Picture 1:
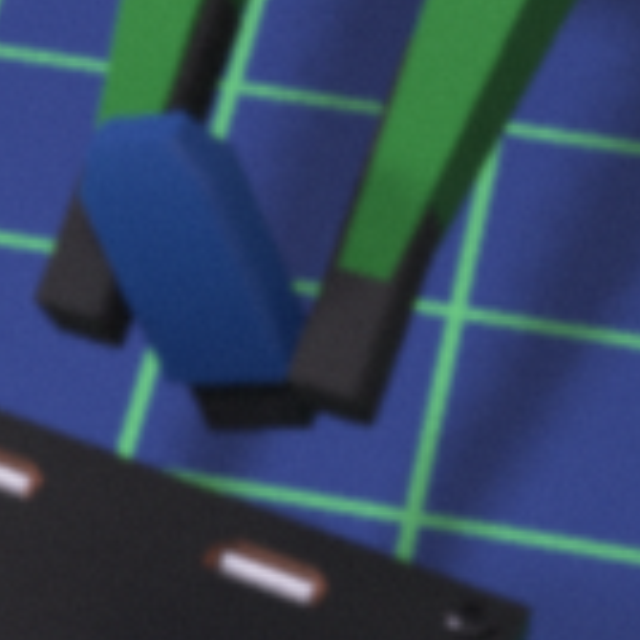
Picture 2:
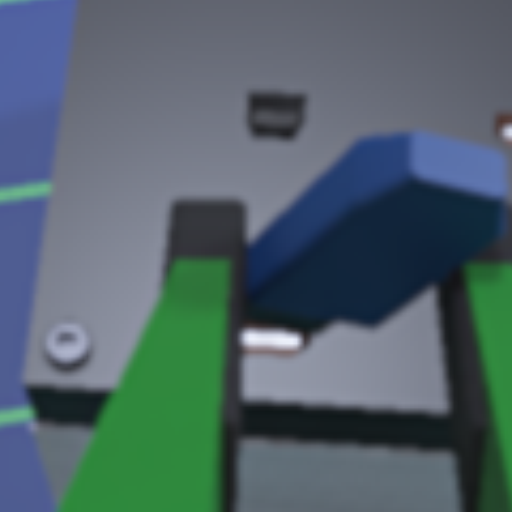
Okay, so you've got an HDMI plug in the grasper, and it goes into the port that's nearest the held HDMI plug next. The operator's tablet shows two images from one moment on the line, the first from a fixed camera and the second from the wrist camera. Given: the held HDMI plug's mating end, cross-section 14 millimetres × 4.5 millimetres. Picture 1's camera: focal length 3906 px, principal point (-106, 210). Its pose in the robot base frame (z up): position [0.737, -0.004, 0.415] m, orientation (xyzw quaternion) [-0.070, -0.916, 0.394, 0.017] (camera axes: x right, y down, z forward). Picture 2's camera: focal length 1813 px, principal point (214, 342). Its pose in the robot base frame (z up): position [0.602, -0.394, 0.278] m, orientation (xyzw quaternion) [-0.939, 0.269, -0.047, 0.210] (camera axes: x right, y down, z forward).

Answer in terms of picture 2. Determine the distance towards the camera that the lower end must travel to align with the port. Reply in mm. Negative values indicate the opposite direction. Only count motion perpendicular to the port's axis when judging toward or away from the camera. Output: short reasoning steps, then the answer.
Picture 2: lower end at (281, 313), port at (256, 336)
Picture 1: lower end at (267, 420), port at (267, 569)
Let g be the gap along the axis, d the offset away from picture 2's camera, and s the offset to the right in picture 2
s ≈ 3.1 mm
In picture 2 it looks 2.8 mm out along the axis: 0.42 g + 0.91 d - 0.01 s = 2.8
In picture 1 it looks 17.6 mm out along the axis: 0.66 g - 0.72 d + 0.23 s = 17.6
Solving: g = 19.3 mm, d = -5.8 mm
=> -5.8

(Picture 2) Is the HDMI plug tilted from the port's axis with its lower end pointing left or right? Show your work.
Lower end at (281, 313)
30 mm back along its center line: (399, 214)
If it were straight, that would be at (283, 192)
The difference has a component of 116.6 px right
At about 9.26 px/mm, that's 116.6 / 9.26 = 12.6 mm
Its top leans asin(12.6 / 30) = 25° that way, so its lower end points left
=> left

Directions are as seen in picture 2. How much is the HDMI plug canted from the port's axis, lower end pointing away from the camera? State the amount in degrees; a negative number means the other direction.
2
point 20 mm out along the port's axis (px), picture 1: (274, 456)
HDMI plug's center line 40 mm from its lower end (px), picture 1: (146, 149)
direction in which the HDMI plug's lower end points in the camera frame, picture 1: [0.39, 0.79, 0.47]
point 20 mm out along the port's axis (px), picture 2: (256, 267)
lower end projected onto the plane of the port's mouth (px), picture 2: (280, 376)
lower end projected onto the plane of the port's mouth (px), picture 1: (260, 528)
